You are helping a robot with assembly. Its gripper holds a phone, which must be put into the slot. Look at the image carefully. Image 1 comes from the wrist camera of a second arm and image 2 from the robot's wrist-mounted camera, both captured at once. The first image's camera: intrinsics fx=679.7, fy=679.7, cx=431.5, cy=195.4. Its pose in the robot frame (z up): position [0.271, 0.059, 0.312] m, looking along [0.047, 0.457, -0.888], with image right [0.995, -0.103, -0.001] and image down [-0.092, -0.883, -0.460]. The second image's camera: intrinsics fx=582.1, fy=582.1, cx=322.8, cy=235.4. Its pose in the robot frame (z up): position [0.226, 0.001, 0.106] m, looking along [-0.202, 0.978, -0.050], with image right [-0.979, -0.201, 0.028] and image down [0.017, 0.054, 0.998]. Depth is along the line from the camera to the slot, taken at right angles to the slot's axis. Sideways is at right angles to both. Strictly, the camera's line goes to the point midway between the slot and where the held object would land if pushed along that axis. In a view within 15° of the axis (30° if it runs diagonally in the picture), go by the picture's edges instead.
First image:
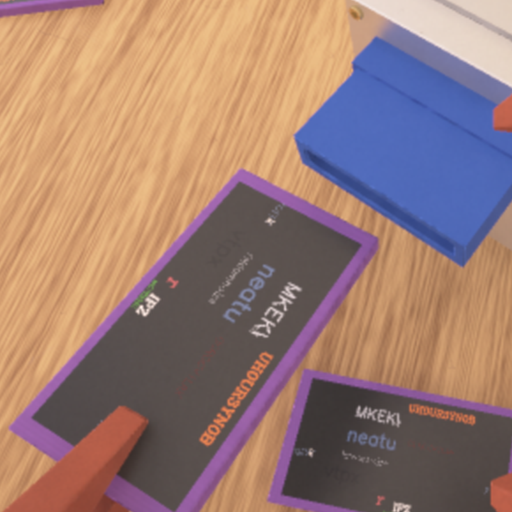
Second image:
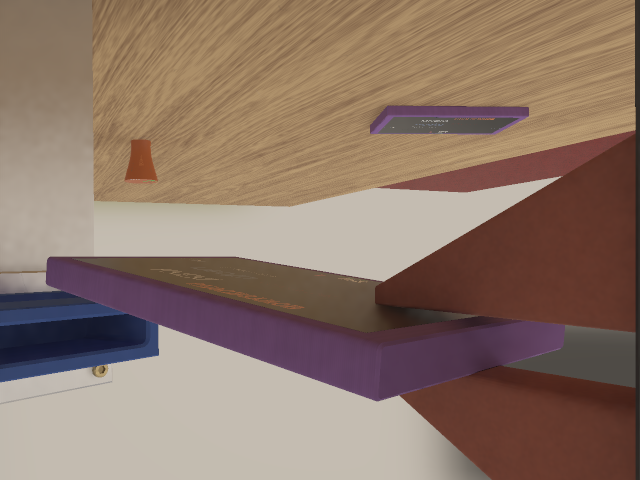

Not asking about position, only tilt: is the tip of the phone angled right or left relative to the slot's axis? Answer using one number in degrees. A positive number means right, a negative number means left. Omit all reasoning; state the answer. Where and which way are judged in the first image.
-3
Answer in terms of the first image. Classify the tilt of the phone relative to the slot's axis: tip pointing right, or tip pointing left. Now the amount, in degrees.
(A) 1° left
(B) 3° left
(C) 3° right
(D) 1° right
B
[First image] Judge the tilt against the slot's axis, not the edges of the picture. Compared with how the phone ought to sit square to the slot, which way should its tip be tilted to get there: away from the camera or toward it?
Toward it
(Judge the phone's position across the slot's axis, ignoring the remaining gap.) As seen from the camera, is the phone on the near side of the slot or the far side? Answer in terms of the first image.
far
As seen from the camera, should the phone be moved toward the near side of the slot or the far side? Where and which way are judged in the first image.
near
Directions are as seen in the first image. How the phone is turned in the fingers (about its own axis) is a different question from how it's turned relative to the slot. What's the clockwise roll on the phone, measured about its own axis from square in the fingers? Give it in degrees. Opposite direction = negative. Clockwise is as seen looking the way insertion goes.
0
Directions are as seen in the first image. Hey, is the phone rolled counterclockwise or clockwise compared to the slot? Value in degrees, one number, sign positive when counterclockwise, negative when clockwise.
0
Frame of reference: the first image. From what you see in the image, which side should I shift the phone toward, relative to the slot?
The right
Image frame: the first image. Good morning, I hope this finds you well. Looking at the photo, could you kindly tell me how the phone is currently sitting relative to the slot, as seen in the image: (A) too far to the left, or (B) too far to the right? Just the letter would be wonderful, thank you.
A
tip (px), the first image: (308, 207)
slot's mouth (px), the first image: (377, 202)
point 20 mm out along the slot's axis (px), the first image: (337, 250)
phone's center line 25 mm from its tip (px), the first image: (264, 263)
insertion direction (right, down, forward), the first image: [0.58, -0.73, 0.38]
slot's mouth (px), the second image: (49, 339)
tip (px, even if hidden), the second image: (151, 269)
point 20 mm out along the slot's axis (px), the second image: (94, 344)
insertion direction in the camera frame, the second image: [-0.80, 0.05, 0.60]
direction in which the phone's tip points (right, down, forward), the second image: [-0.72, -0.08, 0.69]
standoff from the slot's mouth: 8.8 mm
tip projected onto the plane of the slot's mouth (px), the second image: (132, 269)
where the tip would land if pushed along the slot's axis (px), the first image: (325, 188)
